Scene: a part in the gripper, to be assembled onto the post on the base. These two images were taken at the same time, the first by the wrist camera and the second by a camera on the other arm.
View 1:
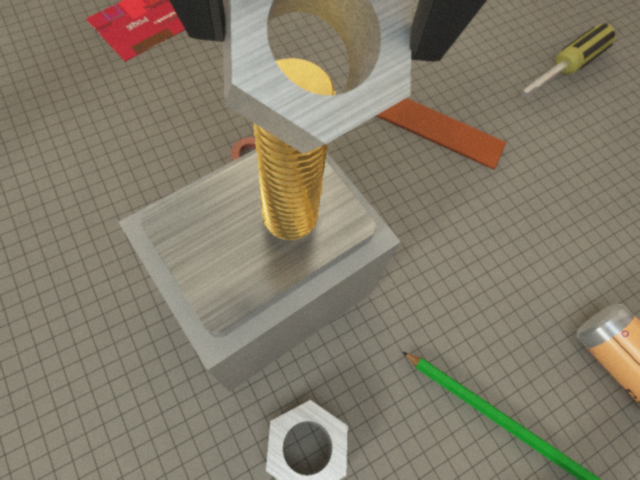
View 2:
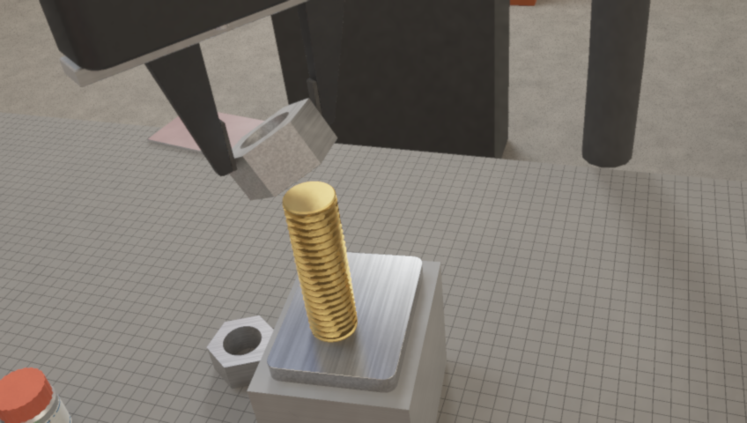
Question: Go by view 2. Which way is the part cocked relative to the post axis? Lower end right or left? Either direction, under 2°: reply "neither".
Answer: Right
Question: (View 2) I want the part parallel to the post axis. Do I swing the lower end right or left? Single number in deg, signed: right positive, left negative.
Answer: -24.8
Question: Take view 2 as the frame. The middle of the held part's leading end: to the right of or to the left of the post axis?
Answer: Left
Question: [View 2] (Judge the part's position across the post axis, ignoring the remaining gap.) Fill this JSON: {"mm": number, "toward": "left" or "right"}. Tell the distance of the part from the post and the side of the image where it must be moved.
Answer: {"mm": 4, "toward": "right"}
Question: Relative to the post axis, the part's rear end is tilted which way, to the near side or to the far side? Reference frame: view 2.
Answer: Far side
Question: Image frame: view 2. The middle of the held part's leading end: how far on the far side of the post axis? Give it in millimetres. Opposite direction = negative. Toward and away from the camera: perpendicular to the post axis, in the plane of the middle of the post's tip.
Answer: 2
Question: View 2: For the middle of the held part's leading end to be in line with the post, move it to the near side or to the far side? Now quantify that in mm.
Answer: Near side, 2 mm
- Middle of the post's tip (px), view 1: [293, 88]
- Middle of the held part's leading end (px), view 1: [302, 63]
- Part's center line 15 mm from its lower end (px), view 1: [318, 43]
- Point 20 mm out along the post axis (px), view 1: [294, 29]
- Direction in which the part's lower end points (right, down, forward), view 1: [-0.27, -0.08, 0.96]
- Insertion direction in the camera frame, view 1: [-0.07, 0.40, 0.91]
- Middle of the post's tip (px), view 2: [308, 196]
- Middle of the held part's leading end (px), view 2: [294, 169]
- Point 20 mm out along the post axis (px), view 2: [301, 156]
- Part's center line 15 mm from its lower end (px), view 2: [272, 140]
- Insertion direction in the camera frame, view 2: [0.10, 0.79, 0.60]
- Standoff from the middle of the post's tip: 13 mm
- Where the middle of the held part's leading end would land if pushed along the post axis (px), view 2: [299, 195]
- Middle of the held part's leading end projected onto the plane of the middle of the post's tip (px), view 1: [300, 99]
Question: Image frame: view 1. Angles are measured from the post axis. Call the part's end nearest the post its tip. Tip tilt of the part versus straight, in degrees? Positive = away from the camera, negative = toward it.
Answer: +27.8°
